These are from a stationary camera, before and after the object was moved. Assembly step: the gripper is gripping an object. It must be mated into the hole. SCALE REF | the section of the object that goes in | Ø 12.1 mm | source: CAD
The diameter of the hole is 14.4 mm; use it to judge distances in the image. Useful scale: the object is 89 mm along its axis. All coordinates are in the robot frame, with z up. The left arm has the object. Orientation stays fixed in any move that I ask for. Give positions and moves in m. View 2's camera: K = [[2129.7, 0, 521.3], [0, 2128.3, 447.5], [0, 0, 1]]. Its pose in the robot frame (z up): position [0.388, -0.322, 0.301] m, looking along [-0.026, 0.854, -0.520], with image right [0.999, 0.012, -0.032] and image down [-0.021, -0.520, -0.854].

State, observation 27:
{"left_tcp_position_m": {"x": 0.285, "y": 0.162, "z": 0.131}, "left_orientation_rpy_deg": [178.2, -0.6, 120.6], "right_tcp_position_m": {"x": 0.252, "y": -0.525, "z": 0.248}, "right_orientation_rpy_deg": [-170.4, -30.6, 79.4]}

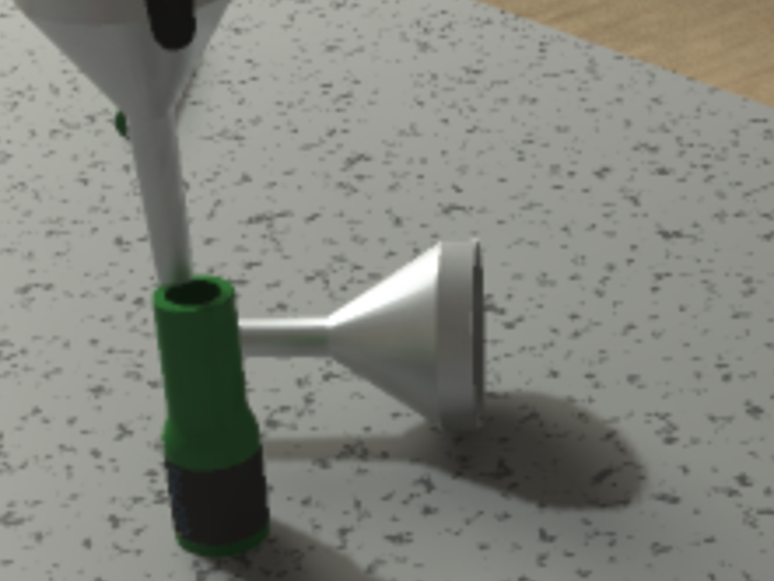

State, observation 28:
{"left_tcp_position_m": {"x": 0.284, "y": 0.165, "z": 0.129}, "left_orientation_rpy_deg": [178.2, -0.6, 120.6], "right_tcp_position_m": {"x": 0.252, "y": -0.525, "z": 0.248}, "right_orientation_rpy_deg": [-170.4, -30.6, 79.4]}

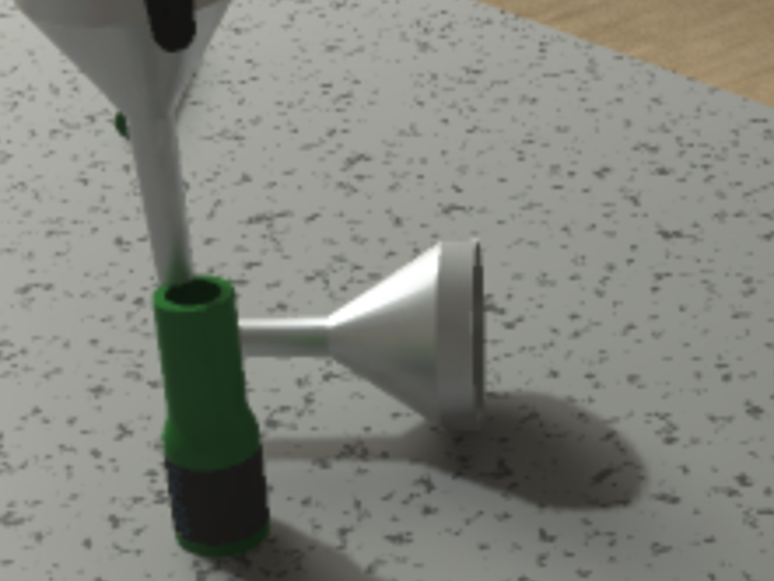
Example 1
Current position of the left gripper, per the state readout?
{"x": 0.284, "y": 0.165, "z": 0.129}
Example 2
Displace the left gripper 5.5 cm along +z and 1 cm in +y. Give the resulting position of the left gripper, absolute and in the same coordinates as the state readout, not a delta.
{"x": 0.284, "y": 0.175, "z": 0.184}
